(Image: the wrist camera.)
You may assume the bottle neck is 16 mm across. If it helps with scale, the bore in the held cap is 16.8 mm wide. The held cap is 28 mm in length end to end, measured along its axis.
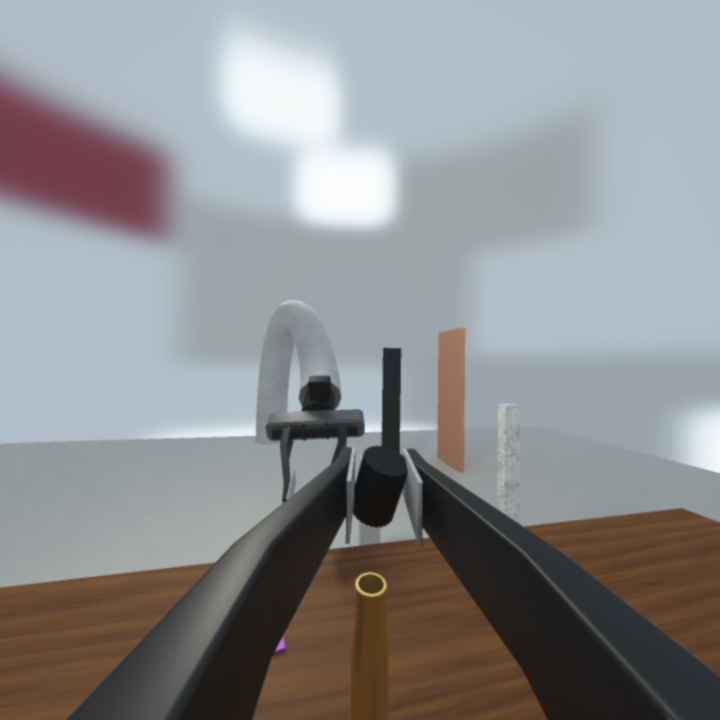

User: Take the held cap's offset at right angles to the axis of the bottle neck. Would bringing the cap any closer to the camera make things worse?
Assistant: Yes
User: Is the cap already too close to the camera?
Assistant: Yes
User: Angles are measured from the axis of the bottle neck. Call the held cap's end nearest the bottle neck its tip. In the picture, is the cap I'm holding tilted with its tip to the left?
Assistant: Yes
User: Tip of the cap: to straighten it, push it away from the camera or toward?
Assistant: Toward
